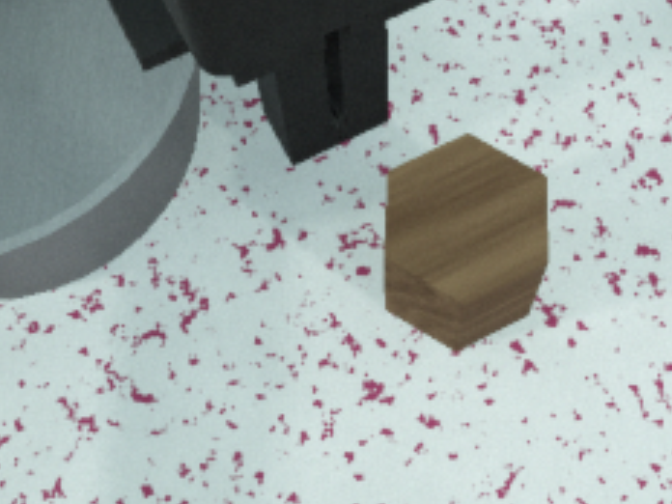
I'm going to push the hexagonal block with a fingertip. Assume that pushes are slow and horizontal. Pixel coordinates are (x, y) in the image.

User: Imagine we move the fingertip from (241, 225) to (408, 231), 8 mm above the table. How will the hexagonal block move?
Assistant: It slides, and turns clockwise by about 30° (seen from above).
